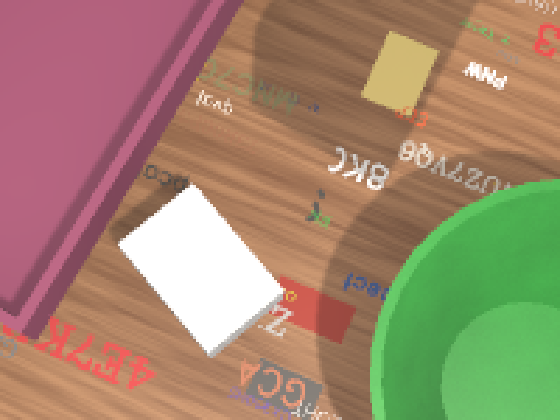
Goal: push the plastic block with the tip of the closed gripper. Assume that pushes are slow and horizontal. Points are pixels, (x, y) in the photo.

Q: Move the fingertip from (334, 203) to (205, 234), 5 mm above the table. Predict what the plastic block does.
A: It slides, and turns counterclockwise by about 20° (seen from above).
